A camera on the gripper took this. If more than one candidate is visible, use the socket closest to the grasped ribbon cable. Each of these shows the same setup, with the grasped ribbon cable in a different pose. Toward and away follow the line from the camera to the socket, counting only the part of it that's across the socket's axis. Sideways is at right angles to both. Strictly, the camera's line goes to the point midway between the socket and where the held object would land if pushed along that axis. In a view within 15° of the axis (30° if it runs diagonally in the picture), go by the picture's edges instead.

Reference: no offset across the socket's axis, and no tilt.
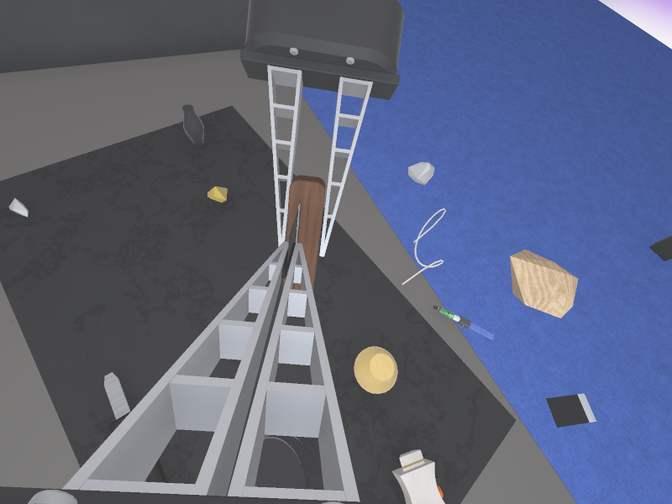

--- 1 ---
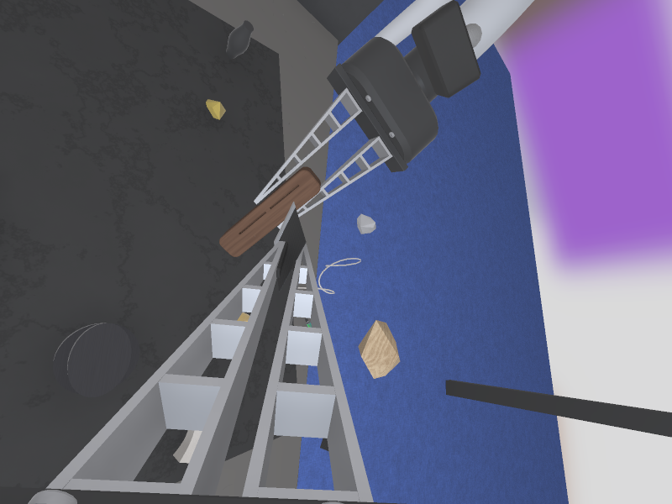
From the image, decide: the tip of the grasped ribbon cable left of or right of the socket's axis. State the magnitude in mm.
6.9 mm right
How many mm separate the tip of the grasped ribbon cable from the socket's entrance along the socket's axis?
Unclear from this far: probably 42 to 66 mm. A closer look would help.

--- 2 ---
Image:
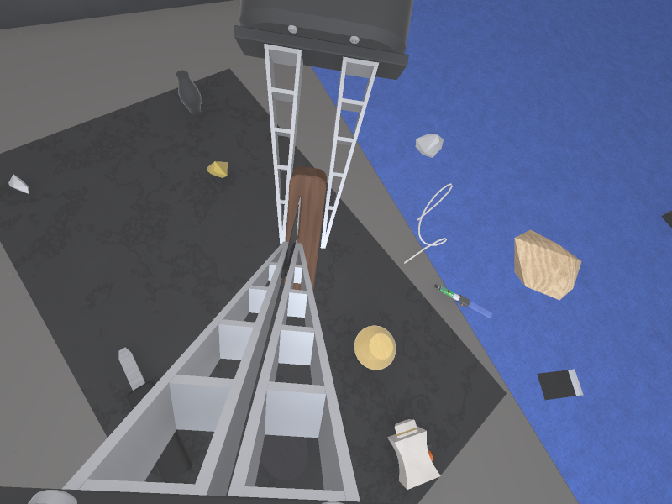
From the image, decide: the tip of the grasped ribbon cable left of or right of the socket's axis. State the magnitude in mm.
0.0 mm
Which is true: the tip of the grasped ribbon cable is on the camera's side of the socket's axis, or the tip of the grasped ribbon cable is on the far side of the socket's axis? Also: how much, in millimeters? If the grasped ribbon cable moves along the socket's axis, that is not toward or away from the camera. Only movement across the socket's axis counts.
0.0 mm
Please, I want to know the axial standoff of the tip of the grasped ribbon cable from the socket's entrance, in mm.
0.2

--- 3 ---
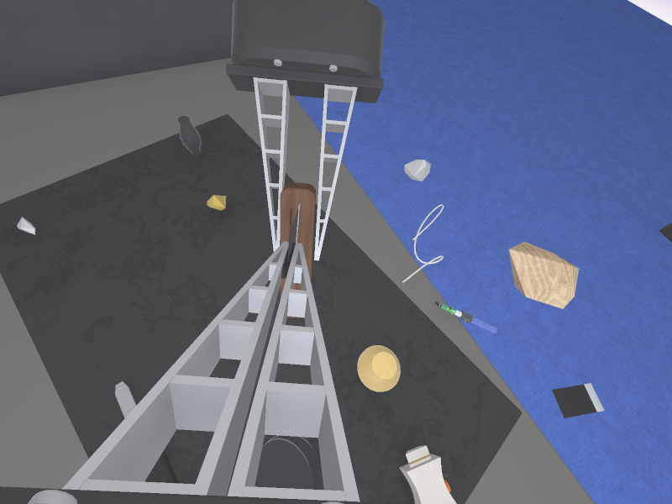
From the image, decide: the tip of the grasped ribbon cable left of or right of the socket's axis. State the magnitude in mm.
3.3 mm right
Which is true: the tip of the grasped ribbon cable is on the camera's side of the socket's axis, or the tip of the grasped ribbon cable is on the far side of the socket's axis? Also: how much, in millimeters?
6.7 mm to the camera's side
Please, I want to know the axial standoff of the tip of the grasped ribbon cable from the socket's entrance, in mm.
3.4
